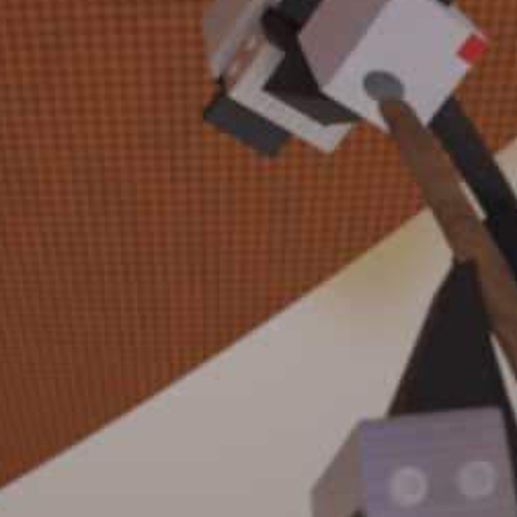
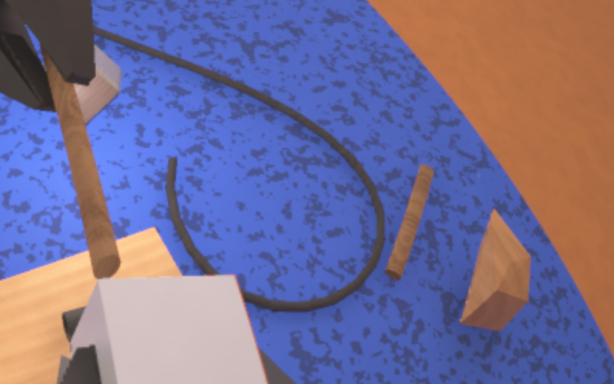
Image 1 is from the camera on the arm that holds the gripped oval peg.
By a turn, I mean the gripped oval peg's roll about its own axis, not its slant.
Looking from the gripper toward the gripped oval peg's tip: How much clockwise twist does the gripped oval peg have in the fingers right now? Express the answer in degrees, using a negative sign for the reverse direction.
32

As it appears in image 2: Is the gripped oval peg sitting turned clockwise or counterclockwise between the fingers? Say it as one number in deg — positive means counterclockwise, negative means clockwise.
32

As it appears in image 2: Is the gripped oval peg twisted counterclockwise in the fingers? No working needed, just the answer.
yes

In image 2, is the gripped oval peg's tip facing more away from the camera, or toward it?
toward

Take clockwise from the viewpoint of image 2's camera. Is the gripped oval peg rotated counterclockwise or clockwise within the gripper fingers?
counterclockwise
